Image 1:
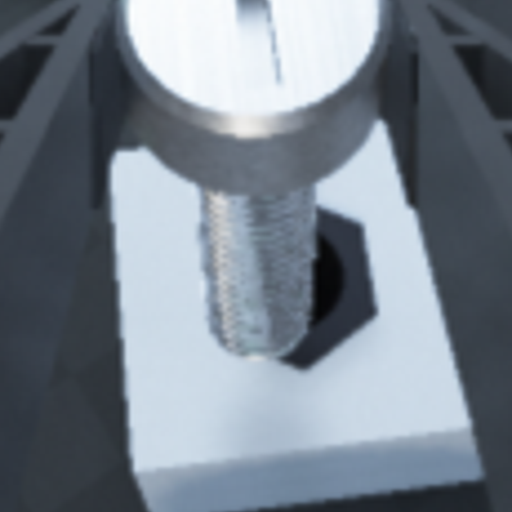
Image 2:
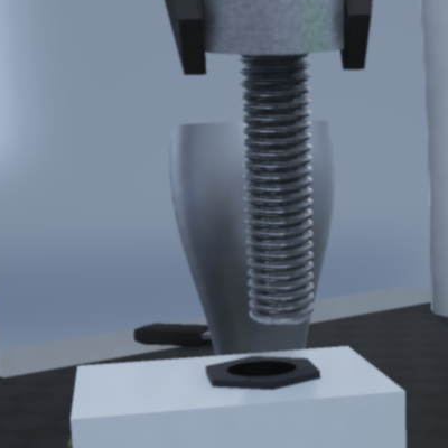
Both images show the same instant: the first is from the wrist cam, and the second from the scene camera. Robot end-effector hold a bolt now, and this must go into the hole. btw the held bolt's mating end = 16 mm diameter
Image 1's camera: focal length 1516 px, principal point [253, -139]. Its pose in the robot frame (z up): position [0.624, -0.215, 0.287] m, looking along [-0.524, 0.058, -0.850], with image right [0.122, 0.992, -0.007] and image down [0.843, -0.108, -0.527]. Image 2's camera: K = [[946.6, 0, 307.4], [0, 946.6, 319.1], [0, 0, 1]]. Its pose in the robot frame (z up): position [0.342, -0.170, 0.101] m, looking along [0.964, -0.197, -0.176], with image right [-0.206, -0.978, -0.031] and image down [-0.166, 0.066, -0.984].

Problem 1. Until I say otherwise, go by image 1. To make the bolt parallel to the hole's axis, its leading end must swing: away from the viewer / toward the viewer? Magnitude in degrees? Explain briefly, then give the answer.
Leading end at [257, 312]
50 mm back along its center line: [254, 133]
If it were straight, that would be at [254, 197]
The difference has a component of 65.9 px away from the viewer
At about 7.9 px/mm, that's 65.9 / 7.9 = 8.3 mm
Its top leans asin(8.3 / 50) = 10° that way, so its leading end points toward the viewer
Final answer: 10 deg away
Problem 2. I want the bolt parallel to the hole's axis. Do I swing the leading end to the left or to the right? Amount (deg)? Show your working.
Leading end at [257, 312]
50 mm back along its center line: [254, 133]
If it were straight, that would be at [254, 197]
The difference has a component of 1.8 px to the left
At about 8.27 px/mm, that's 1.8 / 8.27 = 0.2 mm
Its top leans asin(0.2 / 50) = 0° that way
Final answer: 0 deg
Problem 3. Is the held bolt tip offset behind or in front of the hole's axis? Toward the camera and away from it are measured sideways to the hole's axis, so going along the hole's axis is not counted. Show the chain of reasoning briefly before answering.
Image 1: leading end at [257, 312], hole at [292, 276]
Image 2: leading end at [281, 315], hole at [261, 368]
Let g be the gap along the axis, d the offset away from image 1's camera, and s the offset to the right in image 1
s ≈ -5.3 mm
In image 1 it looks -5.3 mm out along the axis: 0.28 g + 0.96 d + 0.04 s = -5.3
In image 2 it looks 12.6 mm out along the axis: 0.97 g - 0.22 d = 12.6
Solving: g = 11.1 mm, d = -8.5 mm
Final answer: In front
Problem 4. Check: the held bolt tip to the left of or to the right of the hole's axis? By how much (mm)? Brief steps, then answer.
Leading end at [257, 312], hole at [292, 276]
Gap along the axis ≈ 10.9 mm
Pushed straight in, it lands at [257, 331]
Its miss has a component of 34.1 px to the left
Scale that way ≈ 6.46 px/mm
Offset = 34.1 / 6.46 = 5.3 mm
Final answer: 5.3 mm left
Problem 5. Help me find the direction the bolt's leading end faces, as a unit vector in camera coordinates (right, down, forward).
[0.01, 0.66, 0.75]
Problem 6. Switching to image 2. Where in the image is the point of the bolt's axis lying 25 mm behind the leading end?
[278, 213]
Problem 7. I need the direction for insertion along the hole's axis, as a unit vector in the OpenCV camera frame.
[0.03, 0.98, 0.18]
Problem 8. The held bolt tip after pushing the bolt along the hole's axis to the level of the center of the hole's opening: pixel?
[283, 359]
